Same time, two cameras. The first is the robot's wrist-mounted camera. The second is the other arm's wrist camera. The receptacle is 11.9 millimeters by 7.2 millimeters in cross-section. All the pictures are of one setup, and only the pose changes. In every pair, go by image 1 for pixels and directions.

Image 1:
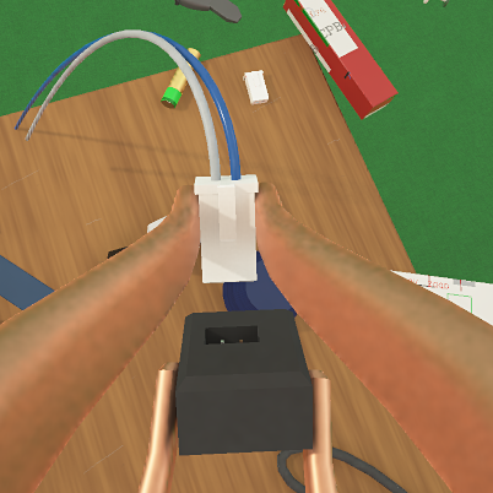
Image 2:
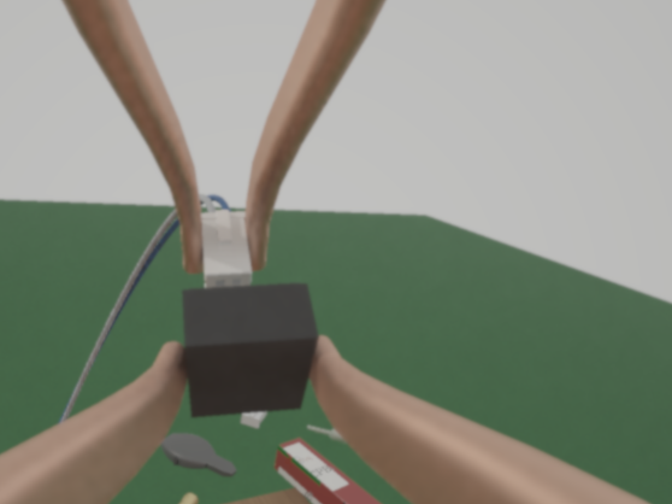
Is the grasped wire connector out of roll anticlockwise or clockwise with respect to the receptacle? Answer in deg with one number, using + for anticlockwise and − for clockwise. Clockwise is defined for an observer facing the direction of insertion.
0

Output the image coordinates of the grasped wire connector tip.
(229, 276)

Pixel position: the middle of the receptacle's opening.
(231, 334)

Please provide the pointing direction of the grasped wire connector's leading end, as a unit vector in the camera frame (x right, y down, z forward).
[0.03, 0.98, 0.21]

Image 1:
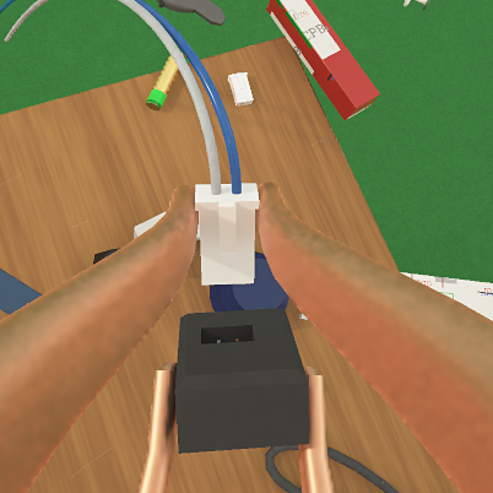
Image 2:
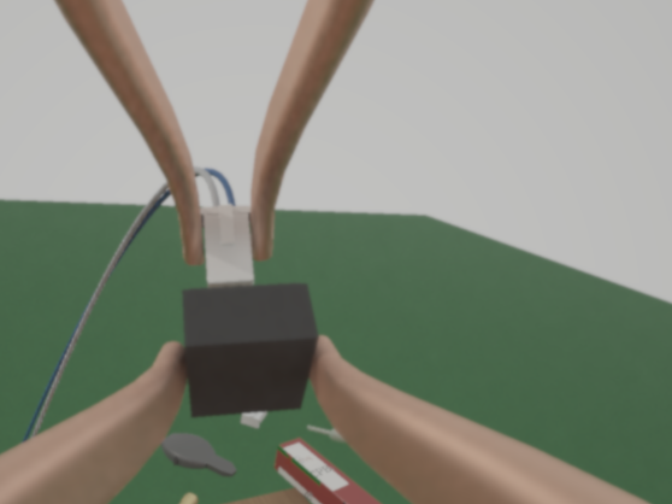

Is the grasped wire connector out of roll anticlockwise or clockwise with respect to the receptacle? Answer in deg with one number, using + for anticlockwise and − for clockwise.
-1

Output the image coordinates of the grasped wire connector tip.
(227, 275)

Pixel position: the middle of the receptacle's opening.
(227, 334)

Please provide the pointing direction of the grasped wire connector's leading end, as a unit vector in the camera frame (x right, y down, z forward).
[0.00, 0.89, 0.46]
